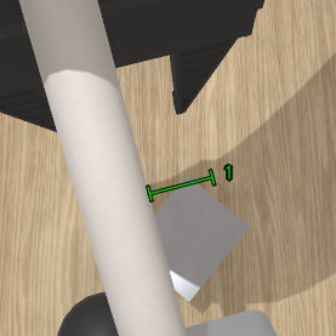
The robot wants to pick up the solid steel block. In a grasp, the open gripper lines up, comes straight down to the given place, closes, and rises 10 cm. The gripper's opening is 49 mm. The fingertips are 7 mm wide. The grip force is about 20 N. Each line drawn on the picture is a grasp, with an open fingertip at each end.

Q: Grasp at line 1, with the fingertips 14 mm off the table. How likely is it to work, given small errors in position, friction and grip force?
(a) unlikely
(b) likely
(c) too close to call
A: a
